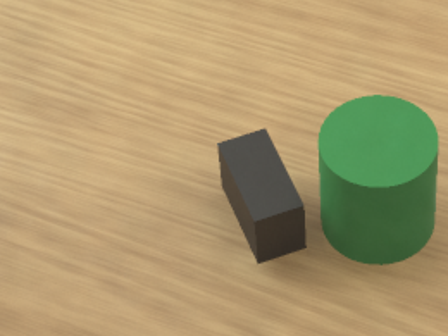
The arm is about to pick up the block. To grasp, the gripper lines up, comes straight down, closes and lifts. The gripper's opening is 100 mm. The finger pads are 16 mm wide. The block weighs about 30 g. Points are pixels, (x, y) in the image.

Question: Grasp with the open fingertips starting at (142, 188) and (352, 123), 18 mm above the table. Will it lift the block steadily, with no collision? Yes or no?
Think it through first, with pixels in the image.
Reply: Way in: clear.
The fingers overlap it by 12 mm from their tips.
Width at the pads: 22 mm
Once gripped, the pads press on it head-on.
Weight: about 30 g
Center of mass: (261, 195), 20 mm horizontally from the middle of where it's gripped
The pads can hold that.
Answer: Yes
